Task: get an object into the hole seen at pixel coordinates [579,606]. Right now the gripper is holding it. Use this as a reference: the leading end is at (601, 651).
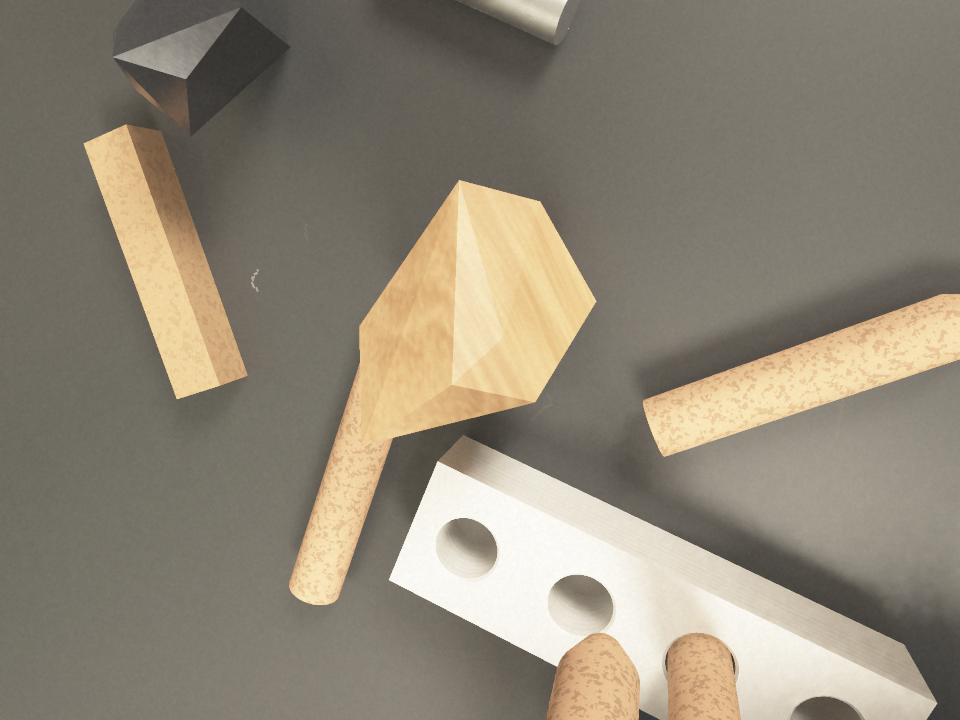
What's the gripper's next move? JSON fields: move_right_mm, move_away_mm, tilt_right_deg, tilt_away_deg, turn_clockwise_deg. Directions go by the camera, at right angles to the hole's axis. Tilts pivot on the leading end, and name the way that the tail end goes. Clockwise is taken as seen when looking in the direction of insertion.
{"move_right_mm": -6.5, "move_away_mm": 12.4, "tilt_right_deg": -1, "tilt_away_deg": -1, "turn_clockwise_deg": 0}
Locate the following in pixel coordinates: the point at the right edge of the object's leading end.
(622, 657)
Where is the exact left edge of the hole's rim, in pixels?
(547, 598)
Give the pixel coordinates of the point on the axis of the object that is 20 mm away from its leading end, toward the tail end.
(592, 717)
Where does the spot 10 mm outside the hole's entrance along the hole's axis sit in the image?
(575, 627)
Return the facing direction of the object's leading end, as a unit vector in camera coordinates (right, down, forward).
[0.23, -0.20, 0.95]
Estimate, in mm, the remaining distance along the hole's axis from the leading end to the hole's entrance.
38 mm
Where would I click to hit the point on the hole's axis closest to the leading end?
(559, 697)
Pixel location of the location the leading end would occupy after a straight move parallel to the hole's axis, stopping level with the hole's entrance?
(614, 568)
